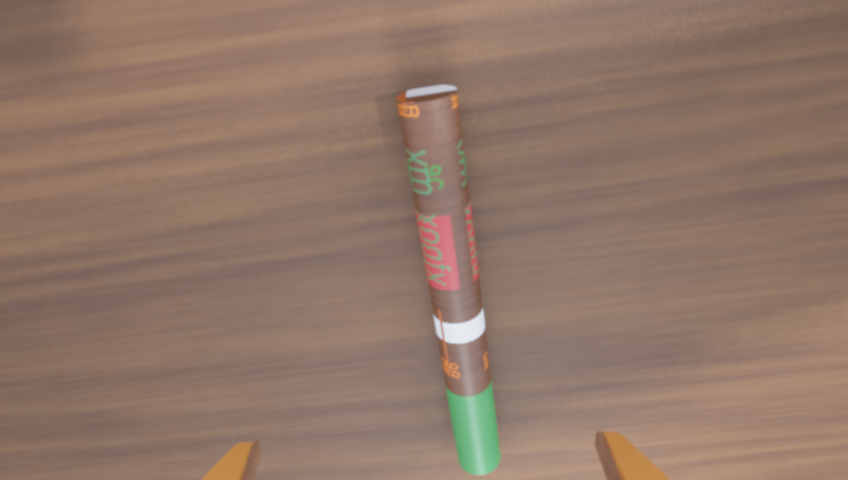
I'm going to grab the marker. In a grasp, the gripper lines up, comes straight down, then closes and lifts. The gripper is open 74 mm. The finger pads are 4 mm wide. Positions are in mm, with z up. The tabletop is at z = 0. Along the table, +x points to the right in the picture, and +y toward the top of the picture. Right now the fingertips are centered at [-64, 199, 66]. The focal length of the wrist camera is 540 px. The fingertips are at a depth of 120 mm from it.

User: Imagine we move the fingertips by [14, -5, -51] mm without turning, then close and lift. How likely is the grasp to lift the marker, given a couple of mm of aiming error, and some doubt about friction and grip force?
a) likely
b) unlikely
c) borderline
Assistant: b

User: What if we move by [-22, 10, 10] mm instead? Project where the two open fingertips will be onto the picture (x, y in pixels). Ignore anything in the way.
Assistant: [131, 453] and [507, 443]
